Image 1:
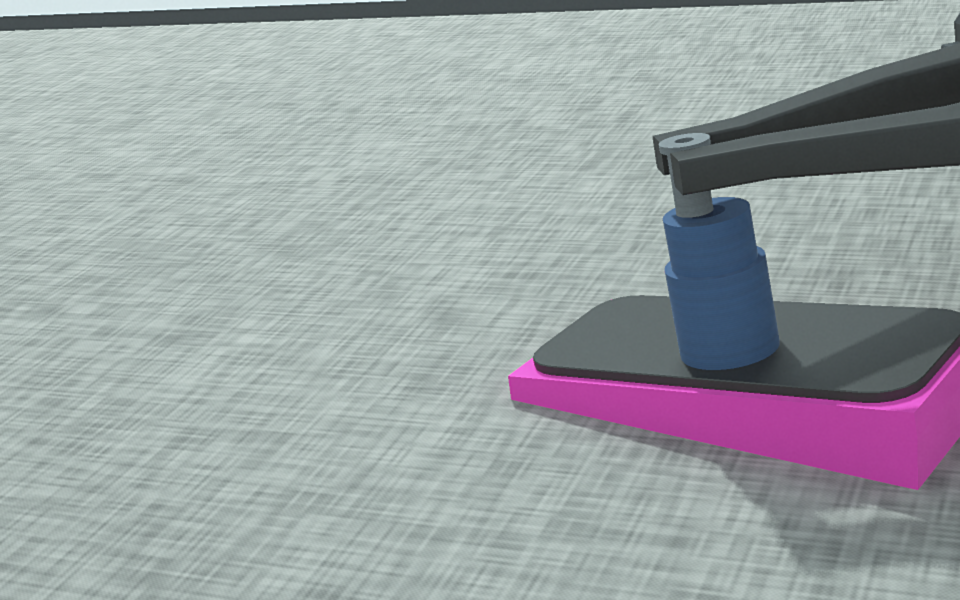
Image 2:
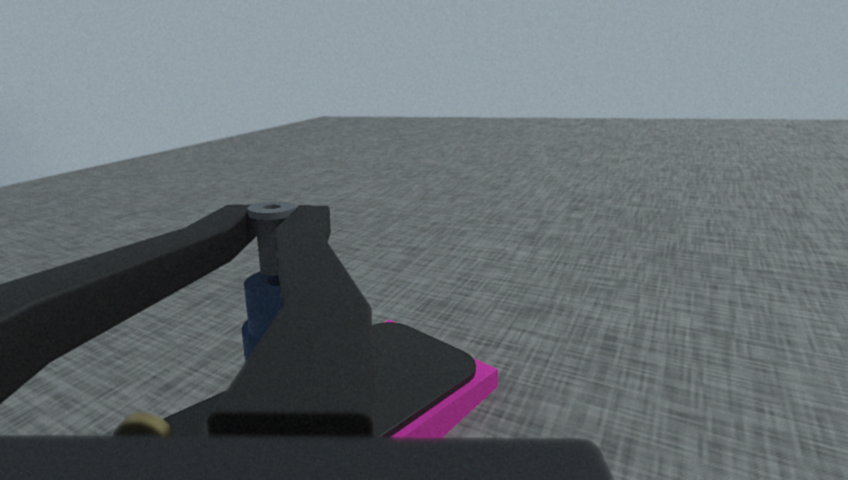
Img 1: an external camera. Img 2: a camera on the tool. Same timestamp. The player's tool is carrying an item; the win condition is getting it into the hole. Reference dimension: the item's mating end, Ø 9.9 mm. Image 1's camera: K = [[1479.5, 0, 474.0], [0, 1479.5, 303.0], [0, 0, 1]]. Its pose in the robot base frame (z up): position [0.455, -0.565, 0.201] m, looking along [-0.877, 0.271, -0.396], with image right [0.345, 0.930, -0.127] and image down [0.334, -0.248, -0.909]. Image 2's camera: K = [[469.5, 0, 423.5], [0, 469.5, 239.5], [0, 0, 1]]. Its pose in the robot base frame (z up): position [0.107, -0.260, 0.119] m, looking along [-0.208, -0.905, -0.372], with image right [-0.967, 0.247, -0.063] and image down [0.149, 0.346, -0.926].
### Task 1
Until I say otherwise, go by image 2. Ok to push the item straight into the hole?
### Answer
Not yet. Move the item 2.1 mm right and 4.4 mm towards the camera. Then guide it straight in.

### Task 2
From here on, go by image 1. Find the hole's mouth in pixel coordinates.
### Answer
[705, 211]

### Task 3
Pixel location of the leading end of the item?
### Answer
[694, 211]

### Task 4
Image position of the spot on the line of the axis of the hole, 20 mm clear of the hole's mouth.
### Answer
[693, 140]

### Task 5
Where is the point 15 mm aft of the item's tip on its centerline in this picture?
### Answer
[686, 157]

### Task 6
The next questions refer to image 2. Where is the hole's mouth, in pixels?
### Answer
[285, 279]

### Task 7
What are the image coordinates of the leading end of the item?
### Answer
[277, 269]

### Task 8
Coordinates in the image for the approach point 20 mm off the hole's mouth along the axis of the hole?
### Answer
[280, 214]

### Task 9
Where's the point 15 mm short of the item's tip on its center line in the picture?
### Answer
[273, 222]

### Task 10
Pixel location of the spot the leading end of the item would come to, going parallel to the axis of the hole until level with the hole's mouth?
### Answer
[277, 275]

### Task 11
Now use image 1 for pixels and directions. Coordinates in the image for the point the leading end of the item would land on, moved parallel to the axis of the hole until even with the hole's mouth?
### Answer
[695, 218]
